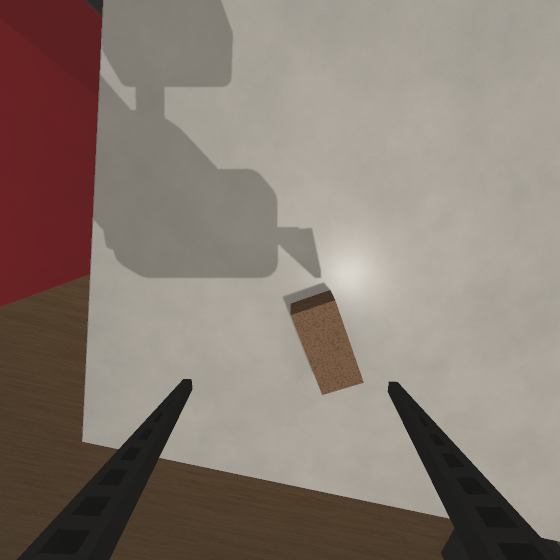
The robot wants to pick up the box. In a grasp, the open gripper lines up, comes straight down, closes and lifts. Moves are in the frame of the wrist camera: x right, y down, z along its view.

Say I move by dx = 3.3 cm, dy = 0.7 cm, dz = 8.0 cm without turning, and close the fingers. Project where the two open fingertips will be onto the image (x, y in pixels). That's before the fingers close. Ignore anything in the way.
(266, 354) and (390, 355)

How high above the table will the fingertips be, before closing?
3.1 cm

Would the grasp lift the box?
No.
